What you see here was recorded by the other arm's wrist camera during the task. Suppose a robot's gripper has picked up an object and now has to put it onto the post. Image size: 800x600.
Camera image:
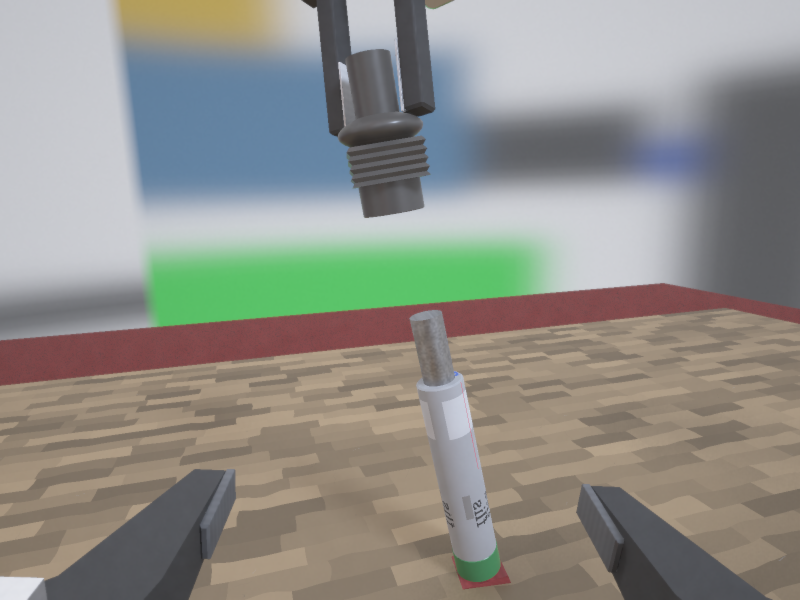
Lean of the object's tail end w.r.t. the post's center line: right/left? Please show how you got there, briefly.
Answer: Leading end at (394, 212)
50 mm back along its center line: (368, 62)
If it were straight, that would be at (362, 64)
The difference has a component of 6.7 px right
At about 2.99 px/mm, that's 6.7 / 2.99 = 2.2 mm
Its tail end leans asin(2.2 / 50) = 3° that way, so its leading end points left
Answer: right
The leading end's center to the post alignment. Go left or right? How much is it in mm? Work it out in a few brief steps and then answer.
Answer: Leading end at (394, 212), post at (425, 315)
Gap along the axis ≈ 38.9 mm
Pushed straight on, it lands at (416, 315)
Its miss has a component of 9.1 px left
Scale that way ≈ 2.7 px/mm
Offset = 9.1 / 2.7 = 3.4 mm
Answer: 3.4 mm right
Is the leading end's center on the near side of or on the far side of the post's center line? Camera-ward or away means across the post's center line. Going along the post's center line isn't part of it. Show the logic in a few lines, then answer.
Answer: Leading end at (394, 212), post at (425, 315)
Gap along the axis ≈ 38.9 mm
Pushed straight on, it lands at (416, 315)
Its miss has a component of 1.6 px to the far side
Scale that way ≈ 0.69 px/mm
Offset = 1.6 / 0.69 = 2.3 mm
Answer: far side
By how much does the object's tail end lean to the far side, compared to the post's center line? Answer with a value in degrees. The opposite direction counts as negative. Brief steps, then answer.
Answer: If it were straight, the object would be seen about 87° from end-on
It's seen about 87° from end-on
Its tail end leans 87 - 87 = 0°
Answer: 0
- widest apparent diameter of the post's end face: 33 px
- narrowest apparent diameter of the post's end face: 8 px
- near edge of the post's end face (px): (426, 319)
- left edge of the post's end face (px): (409, 318)
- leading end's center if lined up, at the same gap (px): (403, 210)
